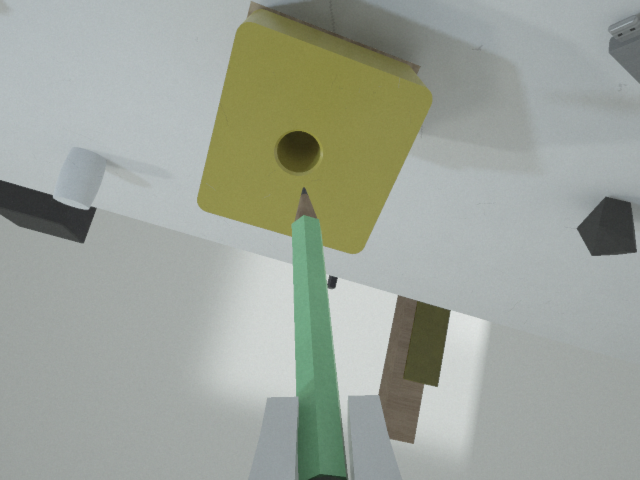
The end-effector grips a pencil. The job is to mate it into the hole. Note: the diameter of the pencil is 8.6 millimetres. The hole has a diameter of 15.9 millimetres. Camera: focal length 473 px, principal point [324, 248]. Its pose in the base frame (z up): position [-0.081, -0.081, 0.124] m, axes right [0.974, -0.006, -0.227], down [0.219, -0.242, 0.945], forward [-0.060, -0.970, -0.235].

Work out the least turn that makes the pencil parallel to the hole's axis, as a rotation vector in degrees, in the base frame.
[-6, -2, 4]

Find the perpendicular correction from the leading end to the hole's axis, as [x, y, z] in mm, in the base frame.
[-2.4, -0.4, 1.1]

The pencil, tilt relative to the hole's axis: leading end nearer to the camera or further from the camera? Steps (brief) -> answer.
If it were straight, the pencil would be seen about 25° from end-on
It's seen about 31° from end-on
Its back end leans 31 - 25 = 6° further from the camera, so its leading end points nearer to the camera
=> Nearer

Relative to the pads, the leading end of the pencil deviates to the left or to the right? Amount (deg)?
Left, 3°
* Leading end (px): [303, 188]
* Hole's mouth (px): [298, 153]
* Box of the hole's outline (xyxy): [276, 131, 320, 173]
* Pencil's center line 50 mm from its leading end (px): [312, 305]
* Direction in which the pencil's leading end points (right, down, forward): [-0.07, -0.62, 0.78]
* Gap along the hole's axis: 31.4 mm
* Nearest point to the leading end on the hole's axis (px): [295, 190]
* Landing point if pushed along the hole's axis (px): [305, 151]
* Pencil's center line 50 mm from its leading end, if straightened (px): [299, 287]
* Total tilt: 7°
